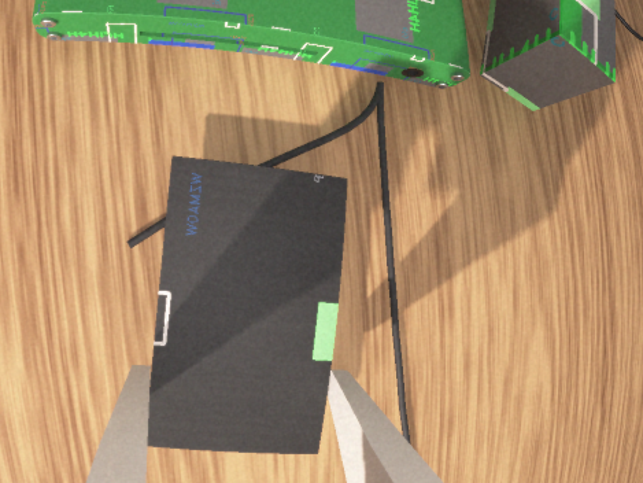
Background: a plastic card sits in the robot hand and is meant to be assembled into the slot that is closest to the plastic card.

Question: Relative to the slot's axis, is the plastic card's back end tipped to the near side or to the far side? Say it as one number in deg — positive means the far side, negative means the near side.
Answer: -2
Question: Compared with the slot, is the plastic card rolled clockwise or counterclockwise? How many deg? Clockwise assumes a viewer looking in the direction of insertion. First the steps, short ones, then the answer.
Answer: Across its tip, its midline runs from [176, 156] to [342, 177]
Matched to the slot, that would run from [176, 155] to [342, 178]
So it's rolled about 1° counterclockwise
=> counterclockwise, 1°
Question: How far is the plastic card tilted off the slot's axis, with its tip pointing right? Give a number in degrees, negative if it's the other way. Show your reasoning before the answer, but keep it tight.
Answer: Tip at [262, 166]
50 mm back along its center line: [247, 335]
If it were straight, that would be at [252, 335]
The difference has a component of 4.5 px left
At about 3.39 px/mm, that's 4.5 / 3.39 = 1.3 mm
Its back end leans asin(1.3 / 50) = 1° that way, so its tip points right
=> 1
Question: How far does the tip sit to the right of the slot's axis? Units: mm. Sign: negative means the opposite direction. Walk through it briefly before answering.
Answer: Tip at [262, 166], slot at [230, 41]
Gap along the axis ≈ 39.1 mm
Pushed straight in, it lands at [266, 46]
Its miss has a component of 35.8 px right
Scale that way ≈ 3.22 px/mm
Offset = 35.8 / 3.22 = 11.1 mm
=> 11.1
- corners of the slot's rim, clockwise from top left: [139, 31], [318, 52], [315, 55], [139, 35]
